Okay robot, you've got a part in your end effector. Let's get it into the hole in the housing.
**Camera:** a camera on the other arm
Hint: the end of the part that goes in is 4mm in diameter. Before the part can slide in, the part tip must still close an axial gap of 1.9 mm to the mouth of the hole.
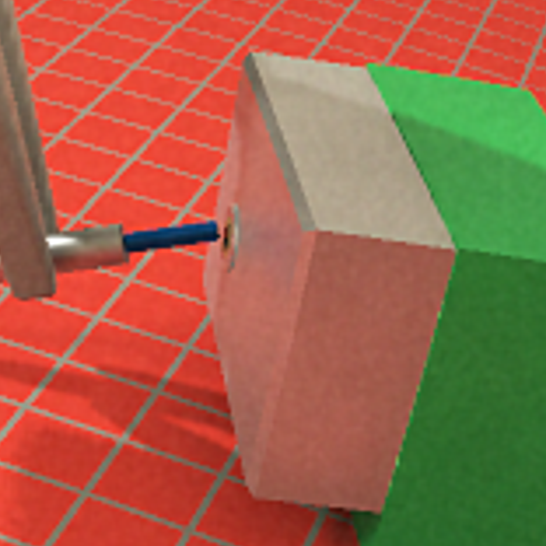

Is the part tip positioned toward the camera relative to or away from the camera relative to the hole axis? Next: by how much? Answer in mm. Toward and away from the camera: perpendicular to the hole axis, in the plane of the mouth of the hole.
Unclear from this view: somewhere between 8 mm toward and 7 mm away. I'd look again from closer, or from another side.
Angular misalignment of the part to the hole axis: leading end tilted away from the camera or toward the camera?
Toward
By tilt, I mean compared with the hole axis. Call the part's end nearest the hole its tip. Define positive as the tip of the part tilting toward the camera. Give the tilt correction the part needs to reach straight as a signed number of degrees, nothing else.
-16
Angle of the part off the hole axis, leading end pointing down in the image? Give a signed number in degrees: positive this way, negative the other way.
-15
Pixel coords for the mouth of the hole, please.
(227, 237)
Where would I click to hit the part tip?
(218, 230)
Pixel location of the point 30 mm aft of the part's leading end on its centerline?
(62, 252)
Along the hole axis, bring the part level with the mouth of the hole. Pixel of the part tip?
(228, 231)
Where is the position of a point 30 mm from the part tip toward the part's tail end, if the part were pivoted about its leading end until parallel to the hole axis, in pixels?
(59, 212)
